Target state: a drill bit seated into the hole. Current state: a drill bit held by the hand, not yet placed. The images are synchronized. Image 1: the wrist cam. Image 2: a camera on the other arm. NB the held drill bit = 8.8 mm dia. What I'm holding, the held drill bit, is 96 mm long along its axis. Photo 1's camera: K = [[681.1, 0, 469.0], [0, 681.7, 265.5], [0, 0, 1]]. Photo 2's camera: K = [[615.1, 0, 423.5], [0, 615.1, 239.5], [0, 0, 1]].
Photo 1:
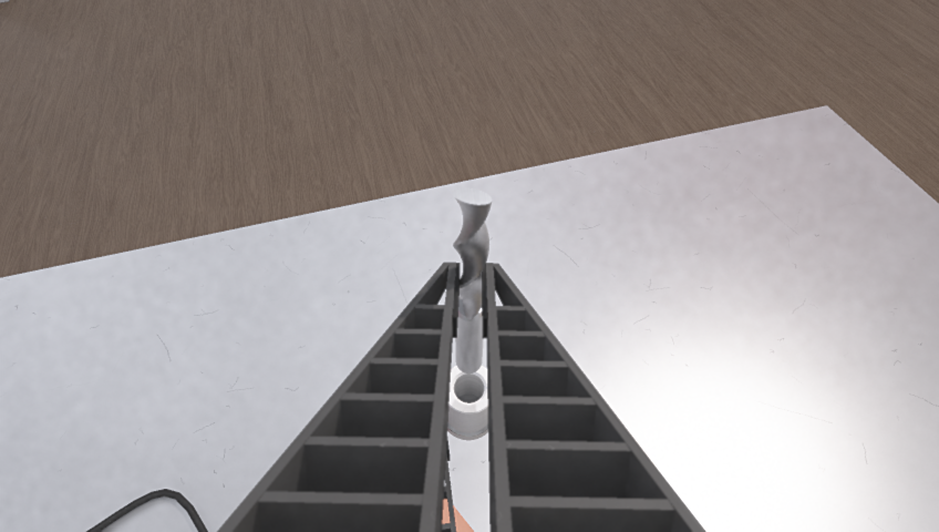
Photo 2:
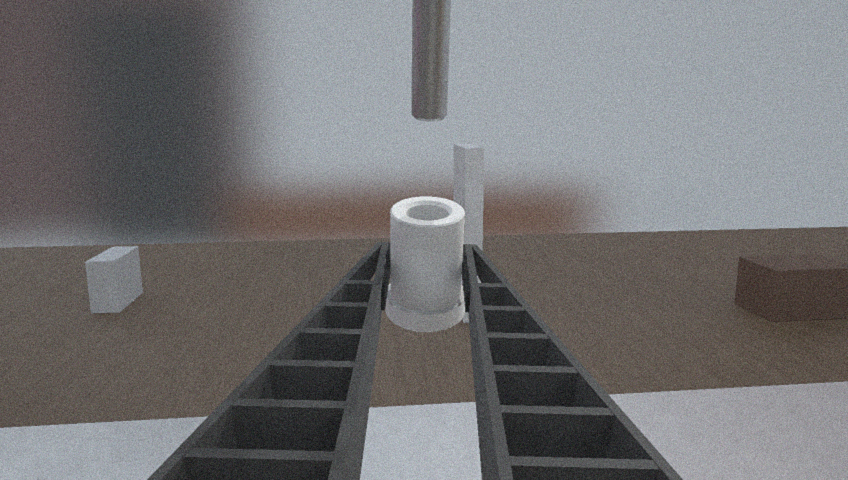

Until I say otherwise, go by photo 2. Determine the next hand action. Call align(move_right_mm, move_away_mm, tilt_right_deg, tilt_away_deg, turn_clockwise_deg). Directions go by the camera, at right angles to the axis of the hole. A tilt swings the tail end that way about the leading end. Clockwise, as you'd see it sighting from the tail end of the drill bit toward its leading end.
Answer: align(0.1, -0.4, 0, 0, 0)
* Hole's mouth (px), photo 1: (469, 387)
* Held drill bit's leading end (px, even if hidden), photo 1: (469, 362)
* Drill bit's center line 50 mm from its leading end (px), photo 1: (470, 294)
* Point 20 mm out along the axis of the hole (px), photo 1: (469, 367)
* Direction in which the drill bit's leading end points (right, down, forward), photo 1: [-0.01, 0.49, 0.87]
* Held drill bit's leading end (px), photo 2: (429, 117)
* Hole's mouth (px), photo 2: (427, 210)
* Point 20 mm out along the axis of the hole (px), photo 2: (429, 136)
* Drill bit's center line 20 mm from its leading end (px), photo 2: (431, 32)
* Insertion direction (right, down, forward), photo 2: [-0.02, 0.90, 0.44]
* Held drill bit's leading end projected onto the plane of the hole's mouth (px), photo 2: (427, 209)
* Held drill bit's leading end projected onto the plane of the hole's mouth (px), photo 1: (468, 386)
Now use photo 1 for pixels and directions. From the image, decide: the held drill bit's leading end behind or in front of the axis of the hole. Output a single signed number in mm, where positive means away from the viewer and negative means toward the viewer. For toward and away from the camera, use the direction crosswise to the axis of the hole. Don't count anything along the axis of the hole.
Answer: 0.4
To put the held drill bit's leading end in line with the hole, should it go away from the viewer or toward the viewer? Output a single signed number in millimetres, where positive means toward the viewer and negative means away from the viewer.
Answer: 0.4
